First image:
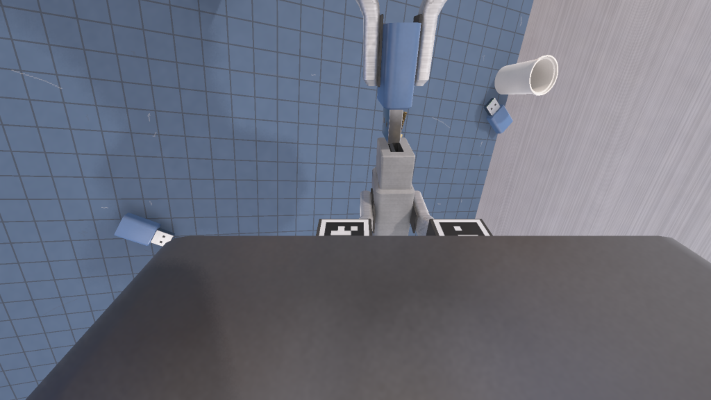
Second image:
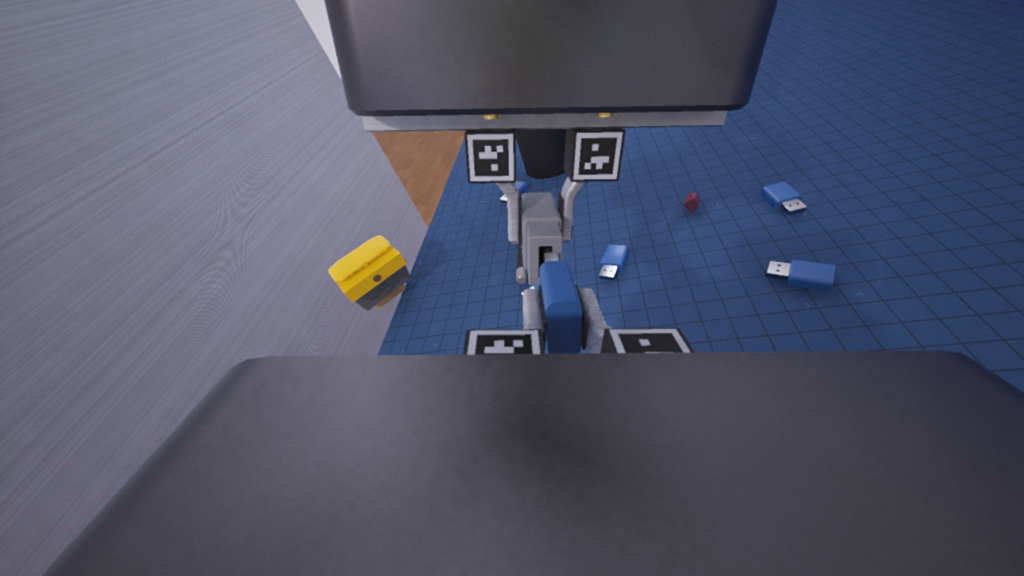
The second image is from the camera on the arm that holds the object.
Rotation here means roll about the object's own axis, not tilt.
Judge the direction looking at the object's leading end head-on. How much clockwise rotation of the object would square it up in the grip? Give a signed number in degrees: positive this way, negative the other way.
-5
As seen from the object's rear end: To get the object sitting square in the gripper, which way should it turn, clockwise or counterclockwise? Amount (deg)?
clockwise, 5 deg
